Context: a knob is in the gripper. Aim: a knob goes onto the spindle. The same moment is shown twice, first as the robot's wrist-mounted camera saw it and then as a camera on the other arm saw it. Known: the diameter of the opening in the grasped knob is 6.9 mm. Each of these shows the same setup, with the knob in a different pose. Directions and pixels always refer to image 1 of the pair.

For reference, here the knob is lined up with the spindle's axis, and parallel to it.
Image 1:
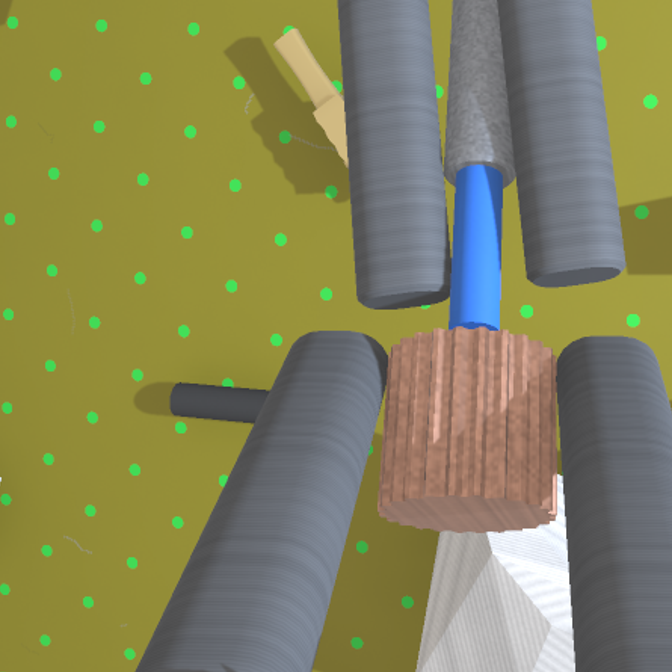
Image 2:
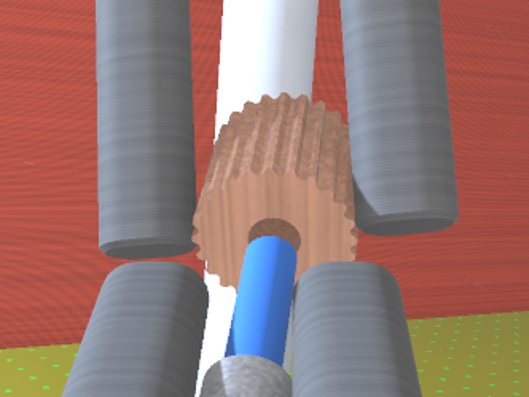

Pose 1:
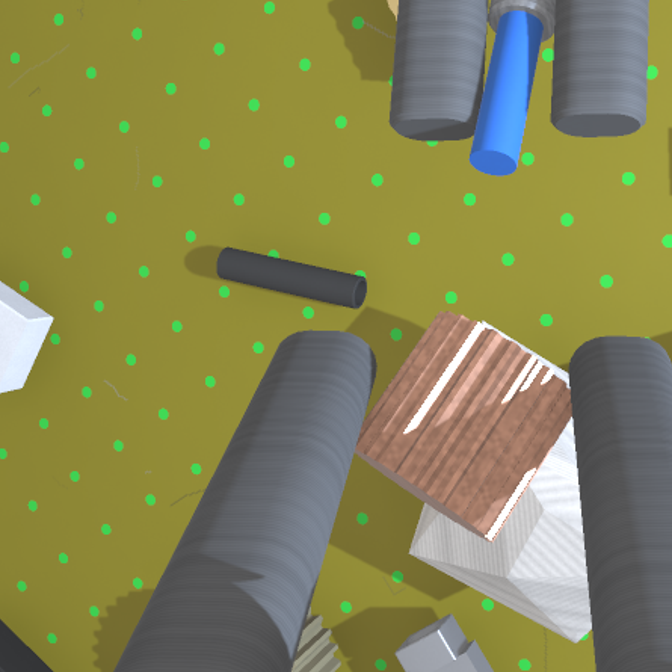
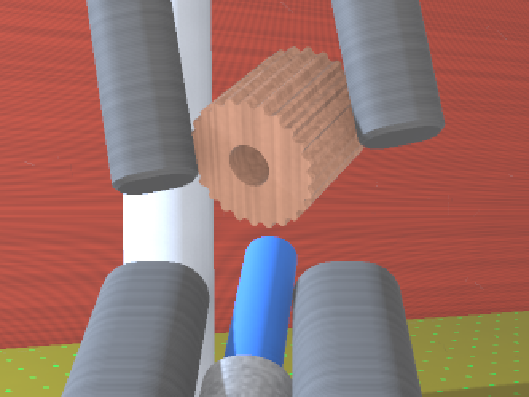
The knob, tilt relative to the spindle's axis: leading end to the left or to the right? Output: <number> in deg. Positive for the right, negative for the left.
+22

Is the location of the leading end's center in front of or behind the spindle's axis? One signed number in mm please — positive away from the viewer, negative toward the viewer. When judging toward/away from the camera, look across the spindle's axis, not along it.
+2

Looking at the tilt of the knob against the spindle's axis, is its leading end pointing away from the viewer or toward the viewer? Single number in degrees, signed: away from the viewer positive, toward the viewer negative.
-7

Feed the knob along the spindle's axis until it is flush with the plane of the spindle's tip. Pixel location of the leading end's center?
(540, 178)

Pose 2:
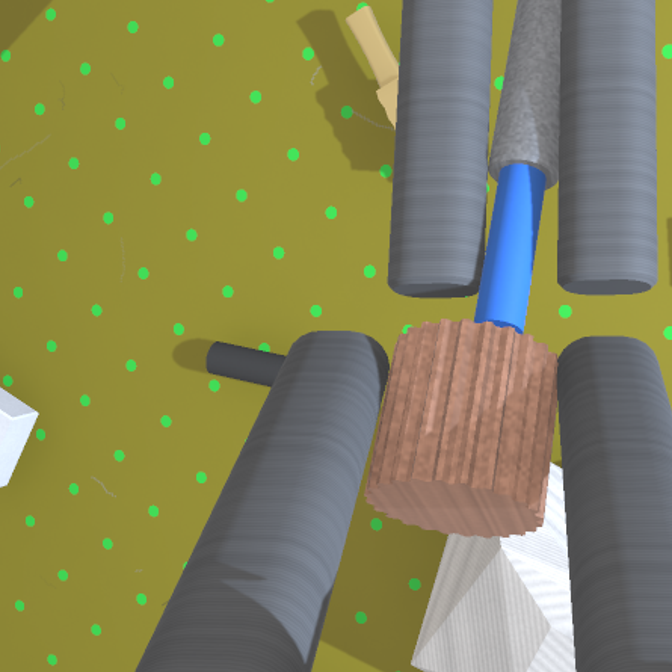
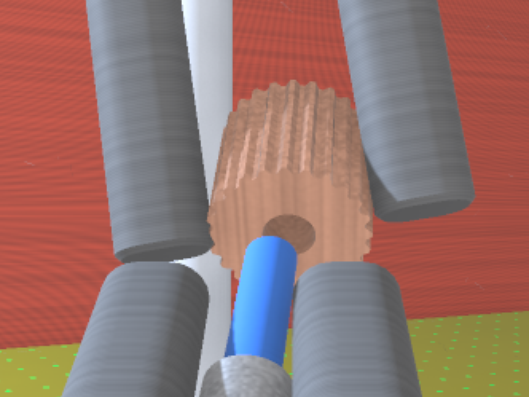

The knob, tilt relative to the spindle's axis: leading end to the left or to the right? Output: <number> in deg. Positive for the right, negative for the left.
0

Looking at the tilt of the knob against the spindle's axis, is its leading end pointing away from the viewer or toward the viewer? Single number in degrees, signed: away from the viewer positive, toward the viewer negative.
+5

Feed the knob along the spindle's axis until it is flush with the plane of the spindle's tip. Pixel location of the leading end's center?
(483, 327)

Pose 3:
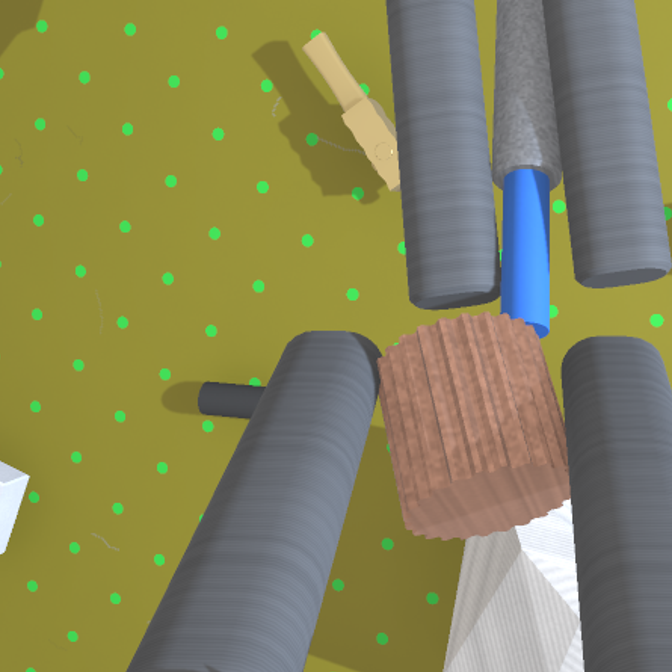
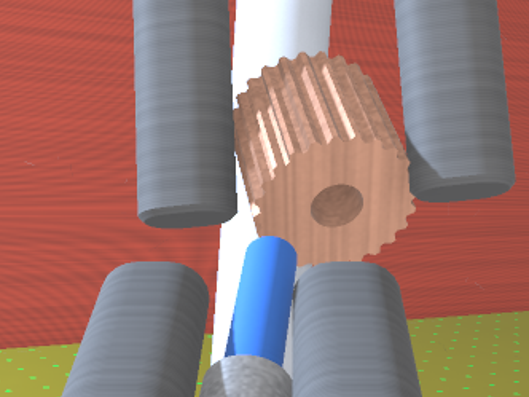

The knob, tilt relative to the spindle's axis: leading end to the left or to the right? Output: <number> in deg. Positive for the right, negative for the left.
-15

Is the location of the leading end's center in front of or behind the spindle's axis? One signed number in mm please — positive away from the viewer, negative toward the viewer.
-3

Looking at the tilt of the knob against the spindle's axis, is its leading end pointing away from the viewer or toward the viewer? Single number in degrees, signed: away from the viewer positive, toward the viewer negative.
+8

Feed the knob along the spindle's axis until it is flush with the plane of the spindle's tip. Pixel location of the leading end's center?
(459, 320)

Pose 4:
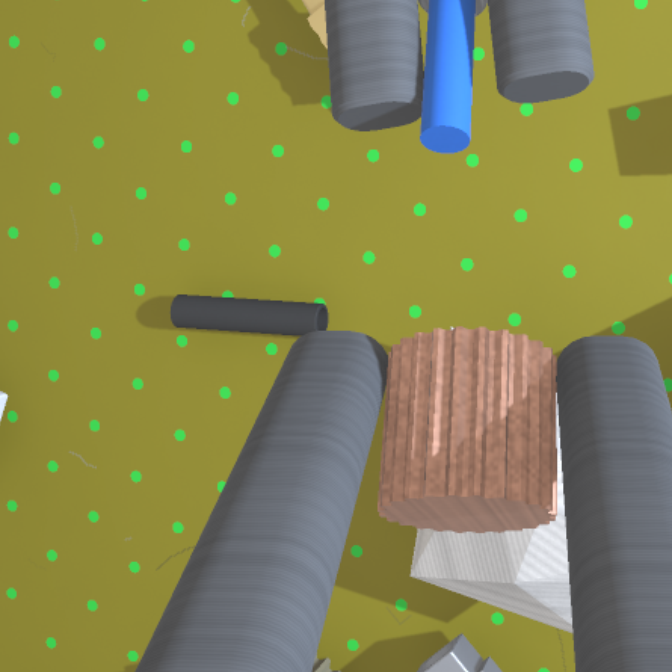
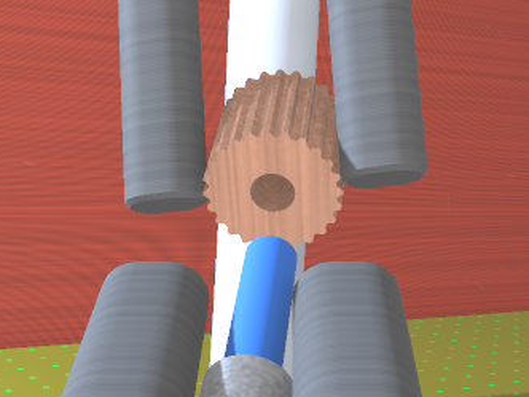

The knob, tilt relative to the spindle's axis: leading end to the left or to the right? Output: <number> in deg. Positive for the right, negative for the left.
0

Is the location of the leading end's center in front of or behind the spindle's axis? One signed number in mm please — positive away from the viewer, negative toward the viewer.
+8

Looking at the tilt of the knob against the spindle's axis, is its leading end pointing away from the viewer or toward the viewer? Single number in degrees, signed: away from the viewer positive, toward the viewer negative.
0

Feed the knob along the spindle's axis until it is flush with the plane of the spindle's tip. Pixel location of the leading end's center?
(479, 172)

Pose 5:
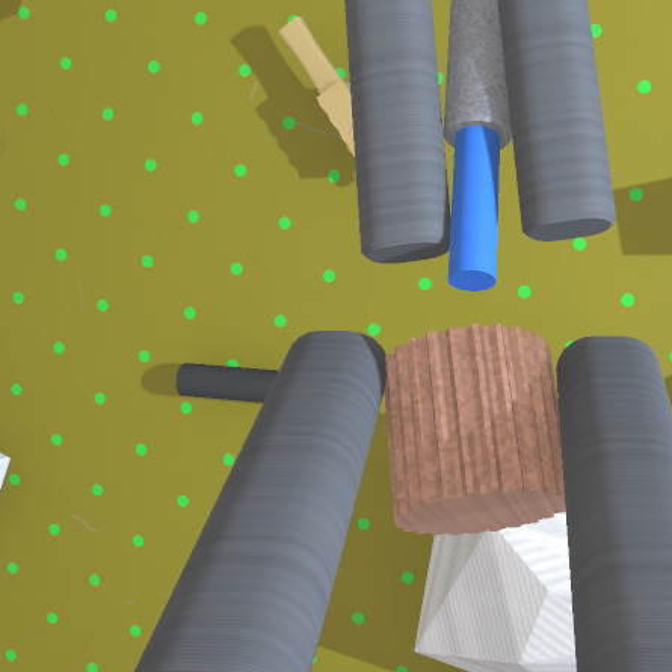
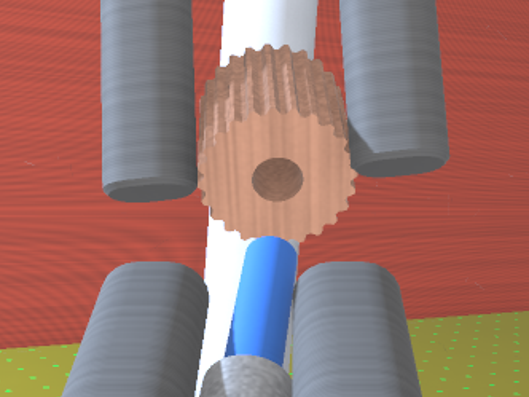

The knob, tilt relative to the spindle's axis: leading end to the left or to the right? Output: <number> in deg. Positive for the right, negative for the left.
-8

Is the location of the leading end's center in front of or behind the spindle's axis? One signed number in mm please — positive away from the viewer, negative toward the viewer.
-3

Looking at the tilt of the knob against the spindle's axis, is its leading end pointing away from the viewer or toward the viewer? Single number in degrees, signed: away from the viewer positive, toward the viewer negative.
+1

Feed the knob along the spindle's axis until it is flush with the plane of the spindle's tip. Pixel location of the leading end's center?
(470, 269)
